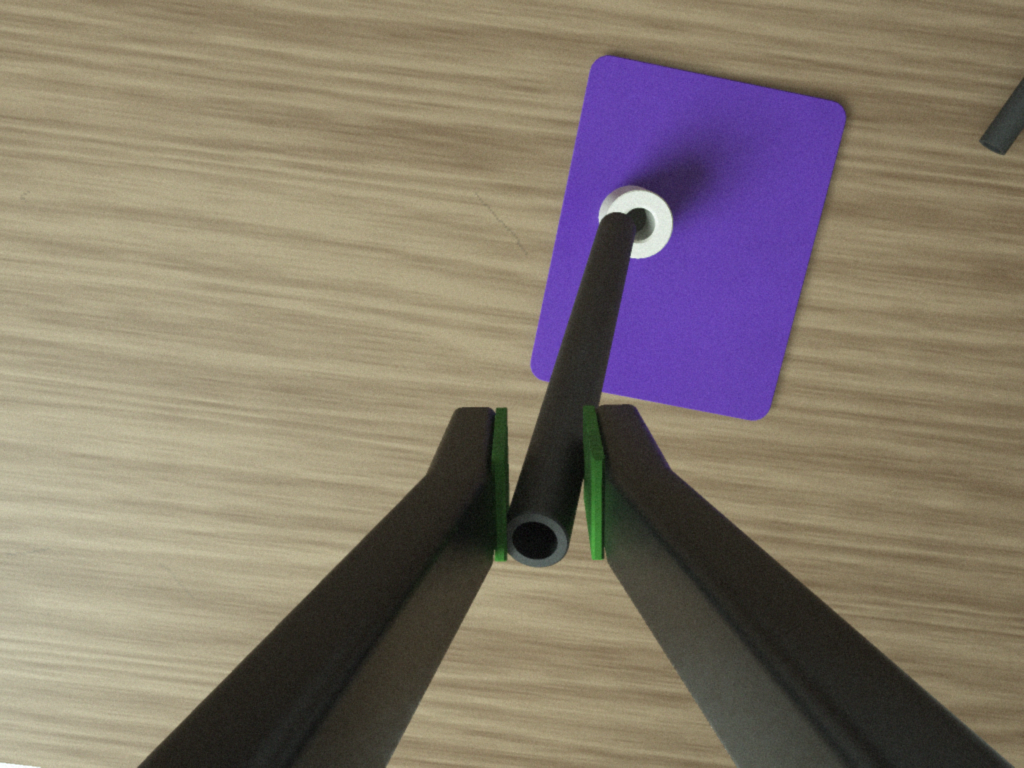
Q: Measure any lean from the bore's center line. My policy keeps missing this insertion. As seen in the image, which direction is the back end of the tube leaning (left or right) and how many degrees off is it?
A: Left, 10 degrees
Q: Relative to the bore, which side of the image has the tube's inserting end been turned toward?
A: Right
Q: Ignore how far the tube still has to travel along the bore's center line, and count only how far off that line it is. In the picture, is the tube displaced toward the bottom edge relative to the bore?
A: No
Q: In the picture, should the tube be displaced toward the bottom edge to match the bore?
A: Yes
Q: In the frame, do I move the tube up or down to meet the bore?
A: down
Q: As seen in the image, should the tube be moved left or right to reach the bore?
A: Right
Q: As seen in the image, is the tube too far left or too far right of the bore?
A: Too far left
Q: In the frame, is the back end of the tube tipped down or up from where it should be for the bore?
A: down
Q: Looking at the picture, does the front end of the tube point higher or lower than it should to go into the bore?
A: higher
